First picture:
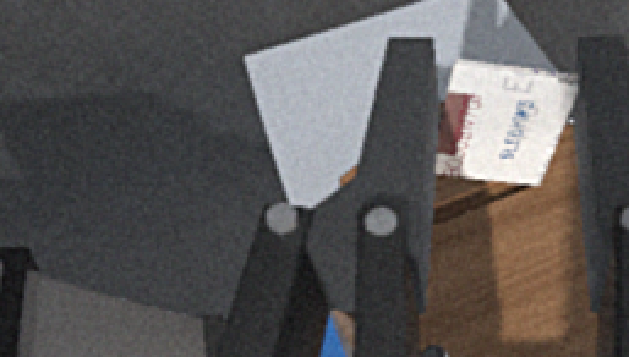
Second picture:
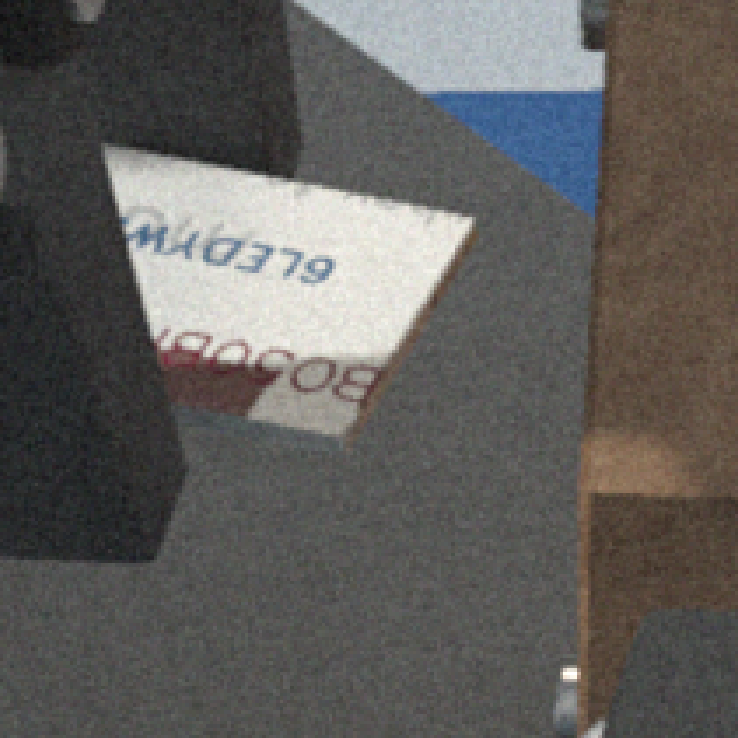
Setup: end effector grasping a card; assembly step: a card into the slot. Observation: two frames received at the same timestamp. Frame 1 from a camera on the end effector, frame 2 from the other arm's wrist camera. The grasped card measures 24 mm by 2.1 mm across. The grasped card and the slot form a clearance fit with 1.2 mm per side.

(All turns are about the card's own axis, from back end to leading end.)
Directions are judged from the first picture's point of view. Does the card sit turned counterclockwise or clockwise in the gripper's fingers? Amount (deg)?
counterclockwise, 1°
